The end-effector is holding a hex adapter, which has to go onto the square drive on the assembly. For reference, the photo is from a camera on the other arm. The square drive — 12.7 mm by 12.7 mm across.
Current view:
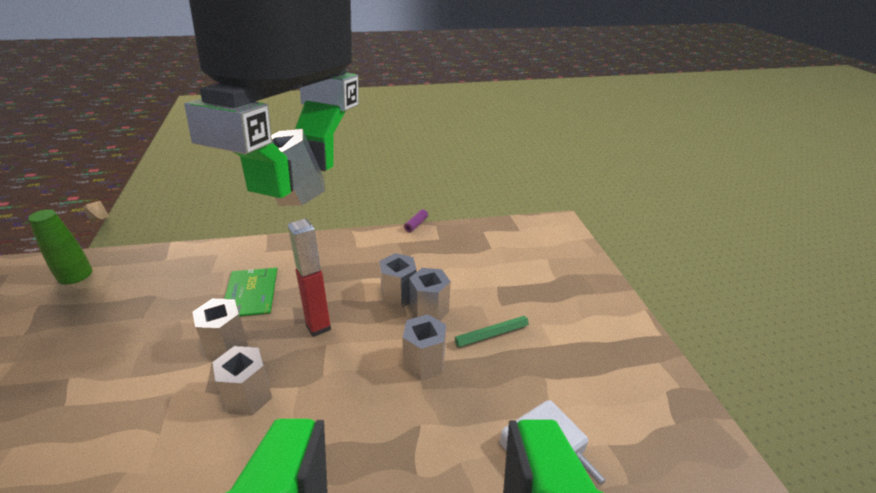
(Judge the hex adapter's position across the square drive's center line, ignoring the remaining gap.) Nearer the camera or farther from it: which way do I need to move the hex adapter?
Farther from it.
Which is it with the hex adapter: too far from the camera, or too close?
Too close to the camera, 14.5 mm.
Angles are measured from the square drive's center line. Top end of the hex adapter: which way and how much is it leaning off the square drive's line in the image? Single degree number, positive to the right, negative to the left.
-15°
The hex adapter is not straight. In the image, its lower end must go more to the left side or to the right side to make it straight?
left
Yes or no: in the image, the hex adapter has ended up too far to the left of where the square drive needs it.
No
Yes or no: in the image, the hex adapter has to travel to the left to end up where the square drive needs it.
Yes
